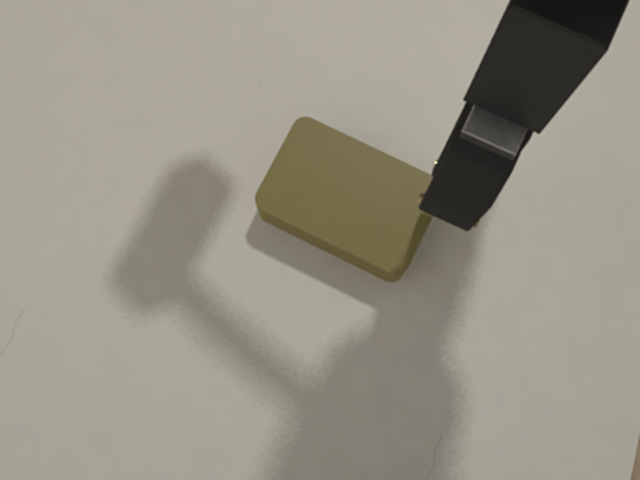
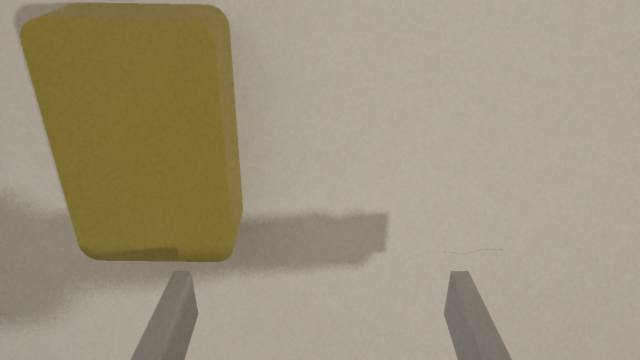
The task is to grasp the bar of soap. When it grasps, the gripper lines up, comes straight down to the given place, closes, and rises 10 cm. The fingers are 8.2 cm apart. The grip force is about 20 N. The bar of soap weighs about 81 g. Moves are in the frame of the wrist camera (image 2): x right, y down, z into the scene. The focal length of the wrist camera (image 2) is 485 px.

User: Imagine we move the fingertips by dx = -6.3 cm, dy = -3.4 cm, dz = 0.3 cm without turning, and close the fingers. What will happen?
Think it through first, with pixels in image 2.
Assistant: Open fingertips: [8, 189] and [255, 189]
Their height above the table: 1.8 cm
Way in: clear.
The fingers overlap it by 0.6 cm from their tips.
Width at the pads: 5.2 cm
Once gripped, the pads press on it head-on.
Weight: about 81 g
Center of mass: [151, 140], 1.5 cm horizontally from the middle of where it's gripped
The pads can hold that.
Answer: It's held firmly, and lifts cleanly.

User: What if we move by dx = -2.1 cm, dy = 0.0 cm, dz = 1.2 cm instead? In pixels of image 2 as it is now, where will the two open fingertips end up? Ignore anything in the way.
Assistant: [143, 285] and [376, 285]

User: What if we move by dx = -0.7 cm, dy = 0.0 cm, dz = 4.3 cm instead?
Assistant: [205, 269] and [403, 269]
